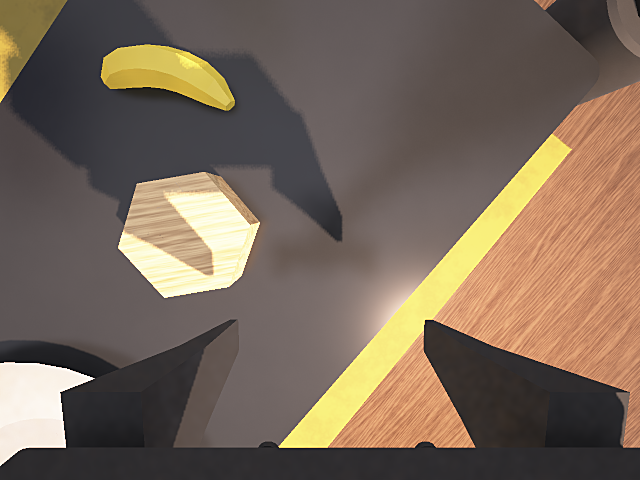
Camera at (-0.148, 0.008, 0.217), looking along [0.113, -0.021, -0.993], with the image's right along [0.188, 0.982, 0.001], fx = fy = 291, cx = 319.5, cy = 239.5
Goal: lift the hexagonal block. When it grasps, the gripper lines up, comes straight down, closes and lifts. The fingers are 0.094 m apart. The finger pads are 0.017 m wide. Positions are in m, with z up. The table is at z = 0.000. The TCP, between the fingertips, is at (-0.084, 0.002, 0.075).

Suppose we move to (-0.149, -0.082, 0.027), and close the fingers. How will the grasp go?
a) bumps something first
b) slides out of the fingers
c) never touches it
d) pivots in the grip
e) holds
e

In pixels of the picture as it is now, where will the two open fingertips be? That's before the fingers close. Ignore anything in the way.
(111, 231) and (255, 231)

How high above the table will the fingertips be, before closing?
0.027 m

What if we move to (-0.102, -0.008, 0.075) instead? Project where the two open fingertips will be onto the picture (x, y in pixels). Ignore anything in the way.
(212, 304) and (399, 304)

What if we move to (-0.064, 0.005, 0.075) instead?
(252, 369) and (434, 369)

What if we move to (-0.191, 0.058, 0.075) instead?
(306, 95) and (509, 96)

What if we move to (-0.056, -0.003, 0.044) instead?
(254, 355) and (404, 355)

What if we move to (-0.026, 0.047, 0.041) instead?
(340, 381) and (486, 381)

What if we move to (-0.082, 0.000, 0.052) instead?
(246, 319) and (406, 319)

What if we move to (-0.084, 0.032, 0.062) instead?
(299, 313) and (469, 313)

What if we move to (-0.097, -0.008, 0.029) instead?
(238, 287) and (380, 288)
